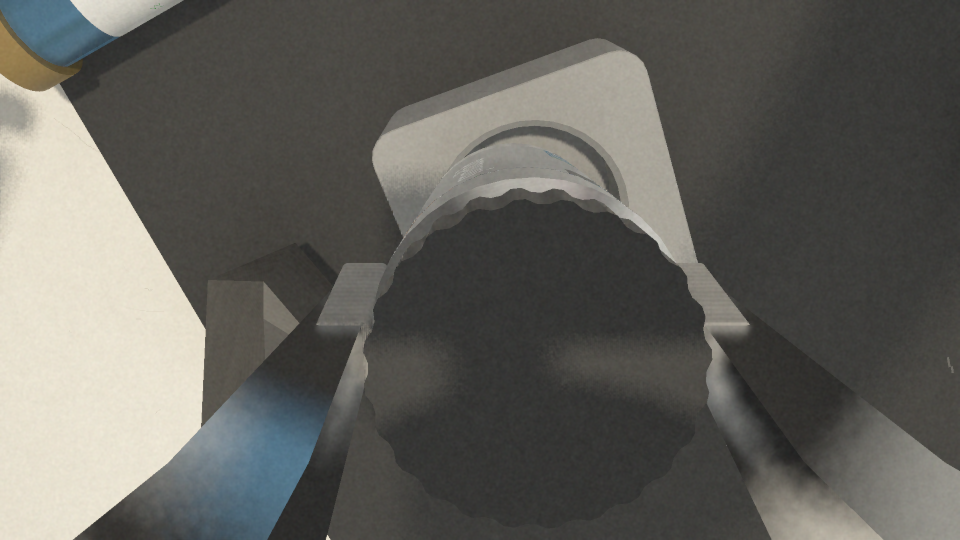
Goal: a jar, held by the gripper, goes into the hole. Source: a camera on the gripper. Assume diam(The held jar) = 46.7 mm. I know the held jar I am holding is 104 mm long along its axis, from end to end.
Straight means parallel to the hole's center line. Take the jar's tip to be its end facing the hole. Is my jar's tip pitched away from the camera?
Yes.

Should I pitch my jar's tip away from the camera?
No.

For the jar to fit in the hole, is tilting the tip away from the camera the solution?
No

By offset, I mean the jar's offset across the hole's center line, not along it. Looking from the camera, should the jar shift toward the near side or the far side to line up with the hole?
Far side

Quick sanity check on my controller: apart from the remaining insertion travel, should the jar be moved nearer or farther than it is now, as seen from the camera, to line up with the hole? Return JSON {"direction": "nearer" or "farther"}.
{"direction": "farther"}

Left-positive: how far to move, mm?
-6.2 mm

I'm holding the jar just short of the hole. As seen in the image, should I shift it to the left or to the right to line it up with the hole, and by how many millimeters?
To the right, 6.2 mm
